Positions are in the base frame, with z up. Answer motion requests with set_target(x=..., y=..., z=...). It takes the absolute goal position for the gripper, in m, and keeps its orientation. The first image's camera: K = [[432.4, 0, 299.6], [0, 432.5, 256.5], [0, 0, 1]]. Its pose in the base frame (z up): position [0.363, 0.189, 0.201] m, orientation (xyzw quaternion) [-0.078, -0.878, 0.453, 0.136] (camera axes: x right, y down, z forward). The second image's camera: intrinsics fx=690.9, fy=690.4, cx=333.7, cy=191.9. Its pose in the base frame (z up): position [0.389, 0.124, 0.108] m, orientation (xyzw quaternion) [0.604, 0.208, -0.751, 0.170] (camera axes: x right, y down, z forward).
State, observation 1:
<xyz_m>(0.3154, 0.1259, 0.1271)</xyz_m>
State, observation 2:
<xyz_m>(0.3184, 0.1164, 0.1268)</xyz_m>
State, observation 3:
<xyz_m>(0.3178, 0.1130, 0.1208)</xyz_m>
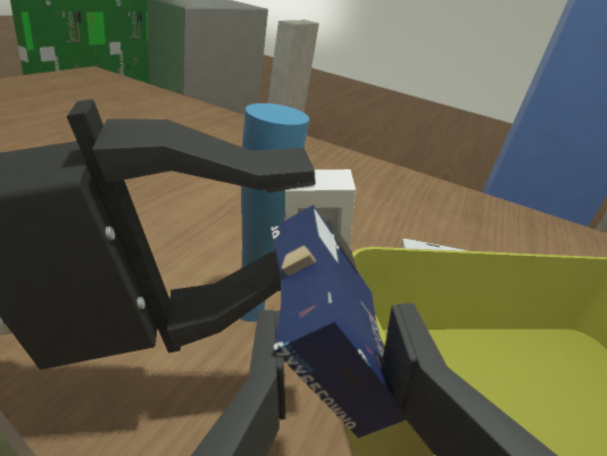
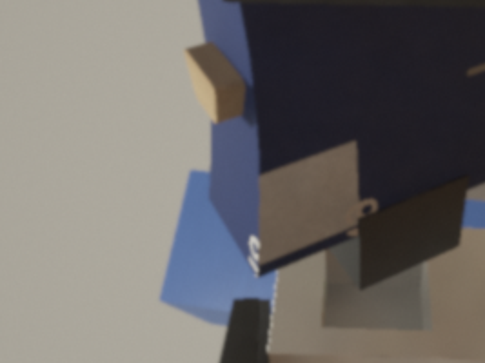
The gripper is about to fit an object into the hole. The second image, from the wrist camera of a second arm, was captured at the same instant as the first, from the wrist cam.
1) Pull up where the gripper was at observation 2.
(0.3184, 0.1164, 0.1268)
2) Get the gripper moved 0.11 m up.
set_target(x=0.3178, y=0.1130, z=0.2308)
